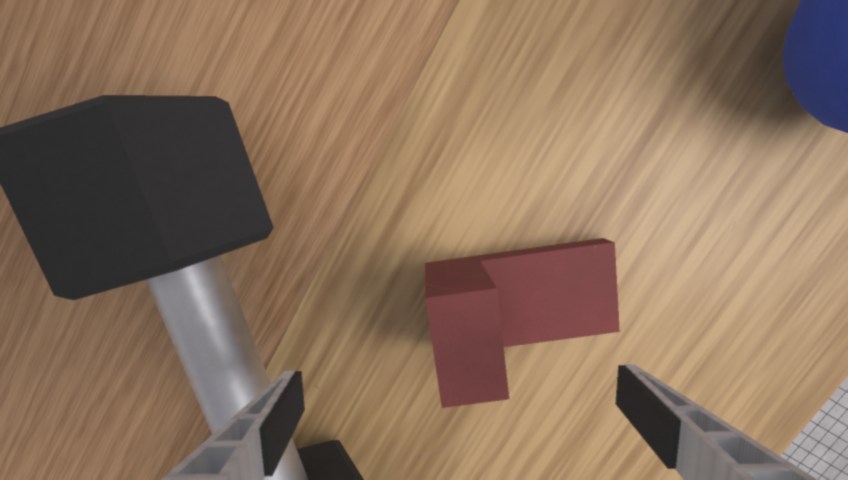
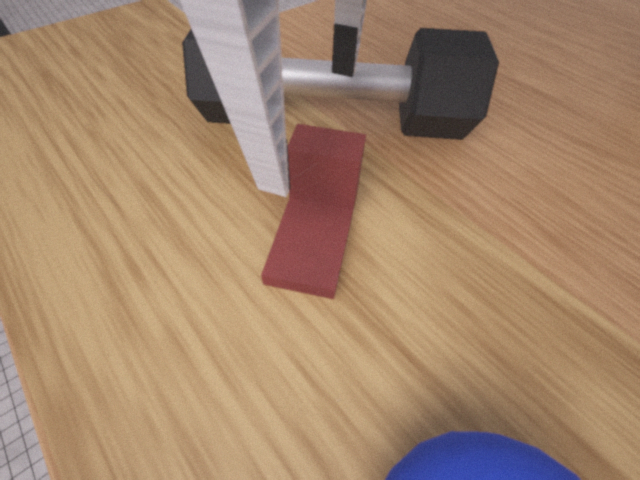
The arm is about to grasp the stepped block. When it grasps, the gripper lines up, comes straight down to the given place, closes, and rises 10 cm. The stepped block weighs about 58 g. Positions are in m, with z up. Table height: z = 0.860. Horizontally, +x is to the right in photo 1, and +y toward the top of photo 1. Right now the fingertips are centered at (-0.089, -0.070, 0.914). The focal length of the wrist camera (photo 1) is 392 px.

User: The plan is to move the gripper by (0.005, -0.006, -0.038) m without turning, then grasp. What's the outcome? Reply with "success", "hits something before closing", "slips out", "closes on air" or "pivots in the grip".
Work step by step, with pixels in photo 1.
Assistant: Open fingertips: (344, 352) and (581, 347)
Their height above the table: 0.016 m
Way in: clear.
The fingers overlap it by 0.031 m from their tips.
Width at the pads: 0.023 m
Once gripped, the pads press on it head-on.
Weight: about 58 g
Center of mass: (493, 311), 0.021 m horizontally from the middle of where it's gripped
The pads can hold that.
Answer: success

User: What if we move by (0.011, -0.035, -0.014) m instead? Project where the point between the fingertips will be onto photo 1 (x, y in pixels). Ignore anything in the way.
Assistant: (486, 454)

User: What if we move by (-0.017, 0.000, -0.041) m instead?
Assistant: (409, 332)

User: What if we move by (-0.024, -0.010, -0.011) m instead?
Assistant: (386, 395)

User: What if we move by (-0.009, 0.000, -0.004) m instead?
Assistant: (429, 379)
